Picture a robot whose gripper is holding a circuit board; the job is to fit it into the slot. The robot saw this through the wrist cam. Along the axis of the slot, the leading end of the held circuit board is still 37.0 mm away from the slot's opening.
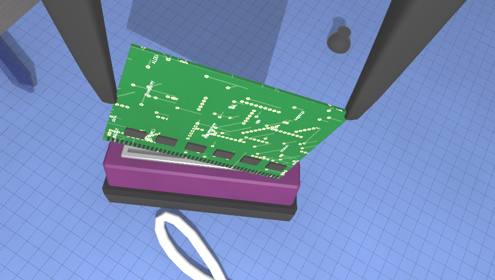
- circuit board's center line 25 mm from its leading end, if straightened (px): [198, 128]

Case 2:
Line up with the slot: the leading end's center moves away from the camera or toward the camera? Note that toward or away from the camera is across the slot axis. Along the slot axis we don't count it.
away

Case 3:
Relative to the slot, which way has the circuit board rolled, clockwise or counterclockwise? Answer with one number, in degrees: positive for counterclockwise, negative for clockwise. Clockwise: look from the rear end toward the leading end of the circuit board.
+4

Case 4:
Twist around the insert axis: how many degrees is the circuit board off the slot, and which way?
4°, counterclockwise
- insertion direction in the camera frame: [-0.11, 0.59, 0.80]
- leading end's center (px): [197, 159]
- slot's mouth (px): [204, 158]

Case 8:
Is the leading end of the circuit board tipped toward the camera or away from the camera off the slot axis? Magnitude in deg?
away, 5°

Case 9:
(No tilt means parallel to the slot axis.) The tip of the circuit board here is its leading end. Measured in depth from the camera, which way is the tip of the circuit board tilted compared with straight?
Away from the camera
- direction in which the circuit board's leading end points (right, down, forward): [-0.41, 0.48, 0.77]

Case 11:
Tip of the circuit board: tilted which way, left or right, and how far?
18° to the left

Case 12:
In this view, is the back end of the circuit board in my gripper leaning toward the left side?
No
